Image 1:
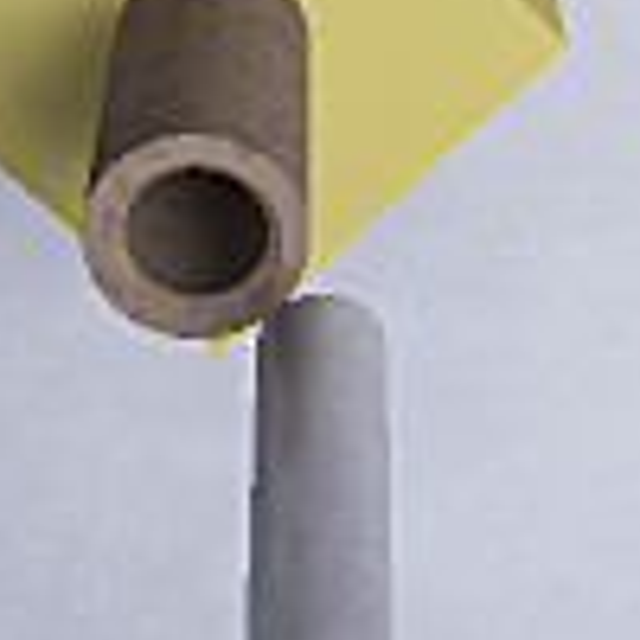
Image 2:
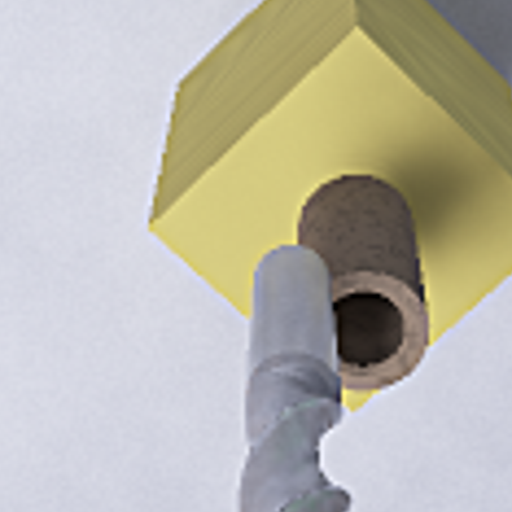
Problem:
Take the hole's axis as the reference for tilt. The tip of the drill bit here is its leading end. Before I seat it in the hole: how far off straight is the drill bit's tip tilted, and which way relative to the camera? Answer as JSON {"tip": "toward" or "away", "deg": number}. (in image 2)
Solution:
{"tip": "away", "deg": 10}

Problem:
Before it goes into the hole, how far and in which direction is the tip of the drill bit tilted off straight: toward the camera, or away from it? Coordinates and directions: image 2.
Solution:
10° away from the camera

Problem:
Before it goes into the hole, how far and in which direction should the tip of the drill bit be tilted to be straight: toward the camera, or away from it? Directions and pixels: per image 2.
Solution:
10° toward the camera

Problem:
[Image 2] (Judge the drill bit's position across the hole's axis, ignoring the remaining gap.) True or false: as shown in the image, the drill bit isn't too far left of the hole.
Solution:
False

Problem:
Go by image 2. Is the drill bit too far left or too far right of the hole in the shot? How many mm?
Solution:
Left, 7.6 mm

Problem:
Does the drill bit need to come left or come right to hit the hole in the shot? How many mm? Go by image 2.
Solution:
Right, 7.6 mm

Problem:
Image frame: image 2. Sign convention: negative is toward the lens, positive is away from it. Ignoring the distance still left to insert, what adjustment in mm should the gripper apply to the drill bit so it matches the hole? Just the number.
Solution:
6.9

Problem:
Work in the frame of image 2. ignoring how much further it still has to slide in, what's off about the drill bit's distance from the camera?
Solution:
it's too close
